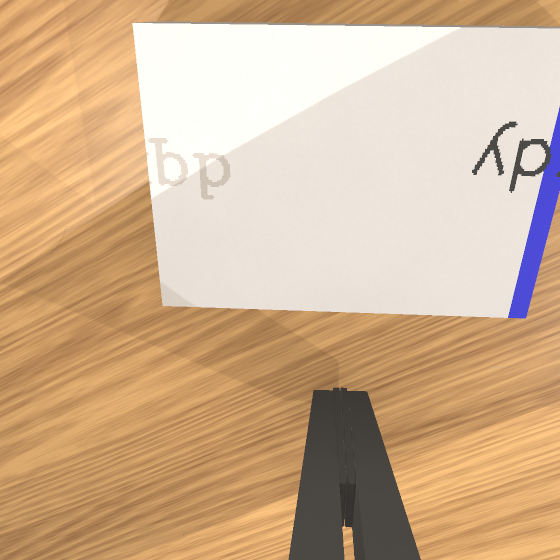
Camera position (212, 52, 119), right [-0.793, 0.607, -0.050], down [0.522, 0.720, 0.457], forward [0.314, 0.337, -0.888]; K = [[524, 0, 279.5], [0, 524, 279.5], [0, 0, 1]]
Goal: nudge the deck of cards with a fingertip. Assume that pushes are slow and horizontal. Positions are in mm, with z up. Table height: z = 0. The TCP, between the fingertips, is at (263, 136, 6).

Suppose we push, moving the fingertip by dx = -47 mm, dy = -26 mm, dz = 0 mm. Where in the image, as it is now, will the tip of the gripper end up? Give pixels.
(441, 246)

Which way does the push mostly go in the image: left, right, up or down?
up

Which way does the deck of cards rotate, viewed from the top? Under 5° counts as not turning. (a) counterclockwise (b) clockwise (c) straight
a

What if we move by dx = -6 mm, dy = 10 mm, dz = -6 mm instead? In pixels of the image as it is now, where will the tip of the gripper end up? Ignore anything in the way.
(374, 408)
